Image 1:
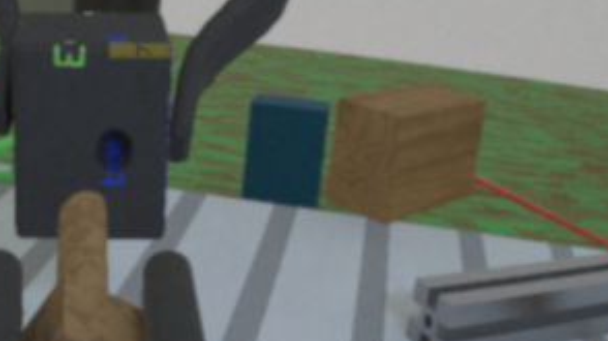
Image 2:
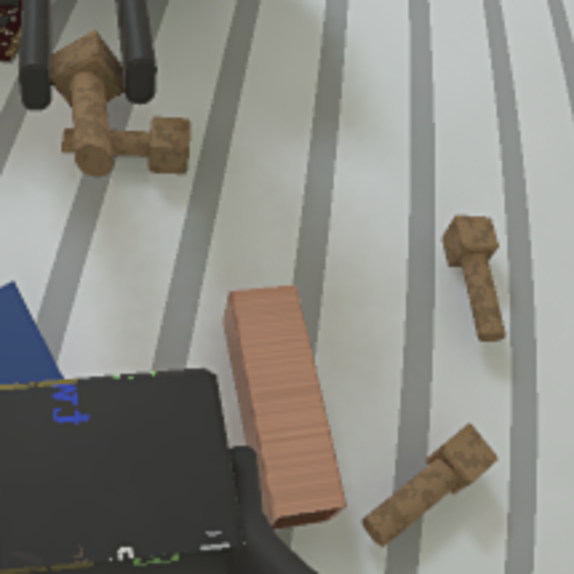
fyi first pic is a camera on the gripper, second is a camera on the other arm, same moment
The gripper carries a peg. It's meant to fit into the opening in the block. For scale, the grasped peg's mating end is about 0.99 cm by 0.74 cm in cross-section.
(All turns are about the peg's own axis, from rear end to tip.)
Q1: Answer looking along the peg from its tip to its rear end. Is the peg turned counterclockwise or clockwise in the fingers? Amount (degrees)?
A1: Counterclockwise, 31°

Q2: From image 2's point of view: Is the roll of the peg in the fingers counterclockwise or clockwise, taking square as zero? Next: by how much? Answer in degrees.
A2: Counterclockwise, 31°

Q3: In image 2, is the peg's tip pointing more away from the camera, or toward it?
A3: Toward
